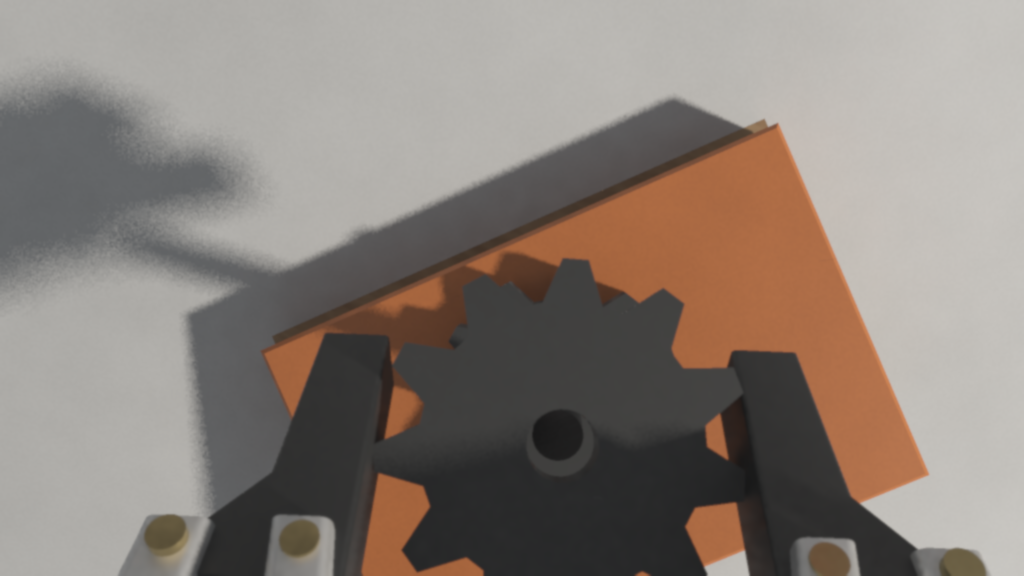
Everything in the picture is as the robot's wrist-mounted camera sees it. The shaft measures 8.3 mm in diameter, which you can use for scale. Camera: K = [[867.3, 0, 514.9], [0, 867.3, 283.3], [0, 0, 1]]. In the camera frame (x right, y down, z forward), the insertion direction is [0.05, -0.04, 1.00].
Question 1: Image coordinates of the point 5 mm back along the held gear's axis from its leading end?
[561, 444]
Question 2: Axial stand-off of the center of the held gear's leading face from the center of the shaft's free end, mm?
Can't tell exactly from nearly end-on: probably 7 to 22 mm. A side view would help.
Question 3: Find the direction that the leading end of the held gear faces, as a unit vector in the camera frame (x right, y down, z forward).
[0.00, 0.11, 0.99]
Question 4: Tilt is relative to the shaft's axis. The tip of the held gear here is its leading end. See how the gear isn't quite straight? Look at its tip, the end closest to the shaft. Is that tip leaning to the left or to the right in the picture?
Left
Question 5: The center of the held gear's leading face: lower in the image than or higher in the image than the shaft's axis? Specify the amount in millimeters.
higher, 3 mm
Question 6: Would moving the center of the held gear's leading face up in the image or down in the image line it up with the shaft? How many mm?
down, 3 mm
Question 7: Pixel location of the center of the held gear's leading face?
[559, 441]
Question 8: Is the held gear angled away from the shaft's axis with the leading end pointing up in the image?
no
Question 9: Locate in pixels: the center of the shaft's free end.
[557, 435]
